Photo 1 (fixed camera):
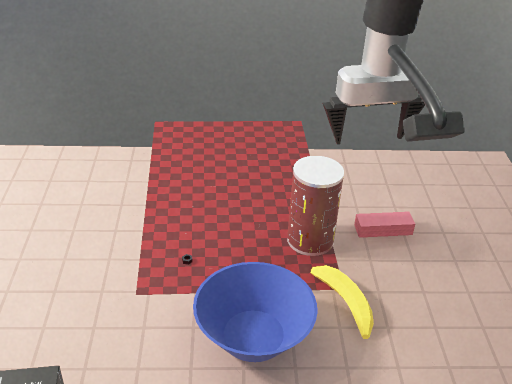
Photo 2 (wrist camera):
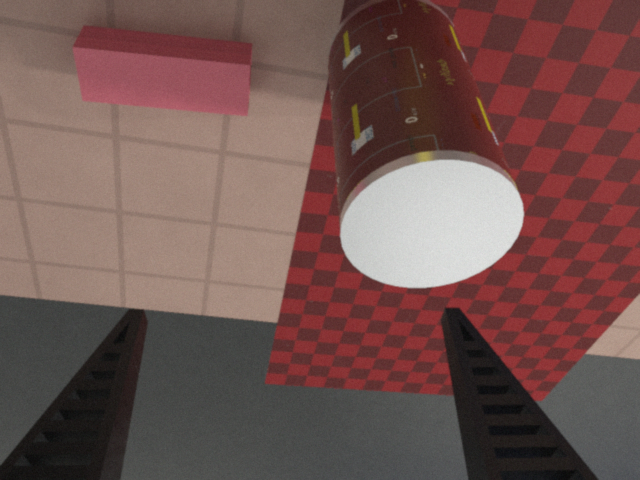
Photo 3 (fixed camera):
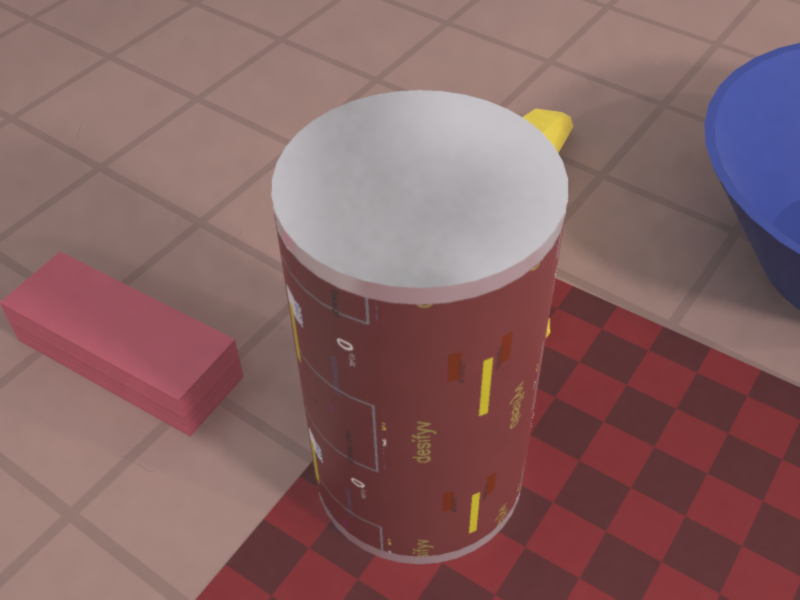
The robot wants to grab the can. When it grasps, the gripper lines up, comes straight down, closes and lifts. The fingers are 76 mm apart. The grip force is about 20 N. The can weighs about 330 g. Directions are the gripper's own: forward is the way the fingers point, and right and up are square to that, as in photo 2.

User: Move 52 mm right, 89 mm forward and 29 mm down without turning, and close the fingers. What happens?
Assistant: It's held firmly, and lifts cleanly.

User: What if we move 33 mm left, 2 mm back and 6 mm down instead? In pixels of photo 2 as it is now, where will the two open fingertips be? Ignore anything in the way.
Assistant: (18, 339) and (314, 336)

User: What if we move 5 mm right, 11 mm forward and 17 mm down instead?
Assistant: (181, 320) and (443, 319)
